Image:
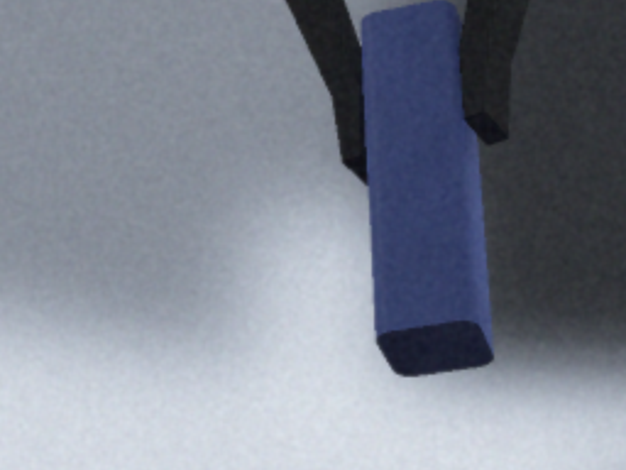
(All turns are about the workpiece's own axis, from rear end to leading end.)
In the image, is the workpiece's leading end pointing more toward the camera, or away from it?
Toward
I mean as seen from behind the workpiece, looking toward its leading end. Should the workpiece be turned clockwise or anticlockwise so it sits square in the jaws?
Clockwise
